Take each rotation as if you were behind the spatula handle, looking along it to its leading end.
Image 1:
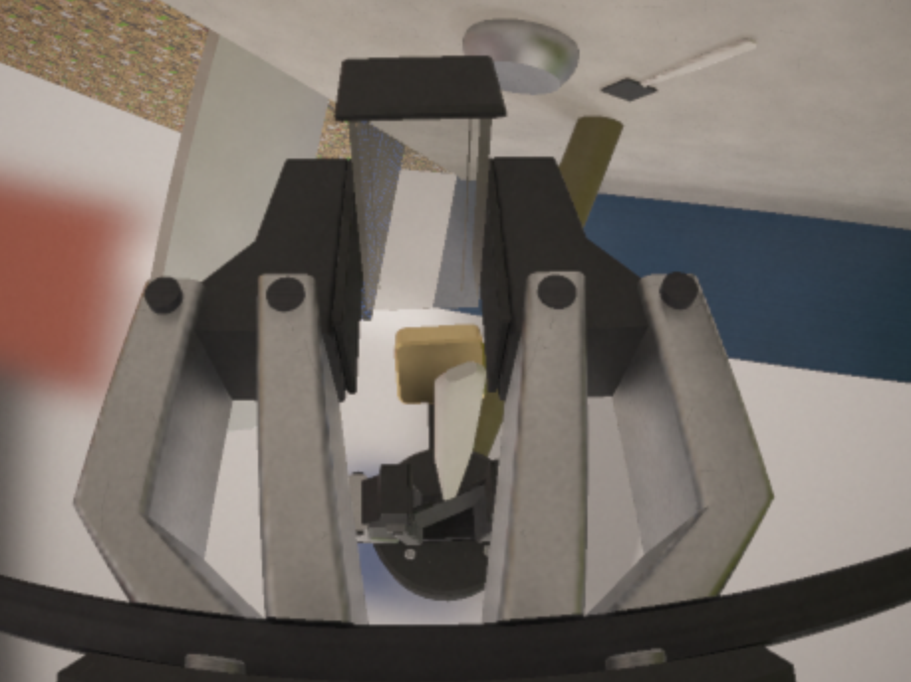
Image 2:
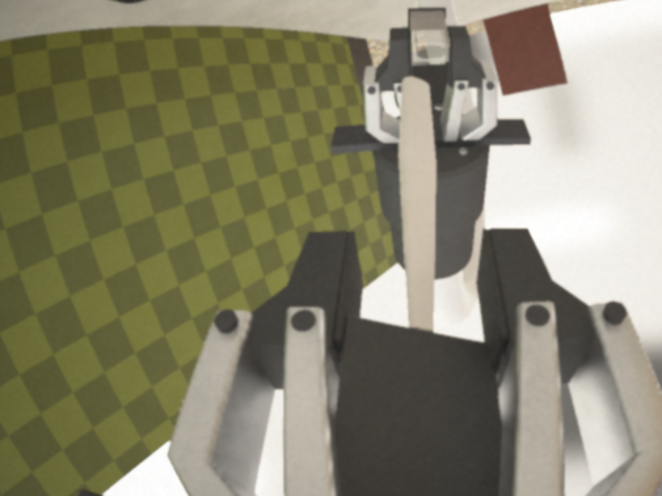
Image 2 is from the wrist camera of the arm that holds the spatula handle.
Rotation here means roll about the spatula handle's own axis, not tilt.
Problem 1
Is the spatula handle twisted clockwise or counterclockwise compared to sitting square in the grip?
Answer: clockwise

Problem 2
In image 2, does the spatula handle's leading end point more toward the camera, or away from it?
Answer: away

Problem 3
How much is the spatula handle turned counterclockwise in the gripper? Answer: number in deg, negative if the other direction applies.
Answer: -22
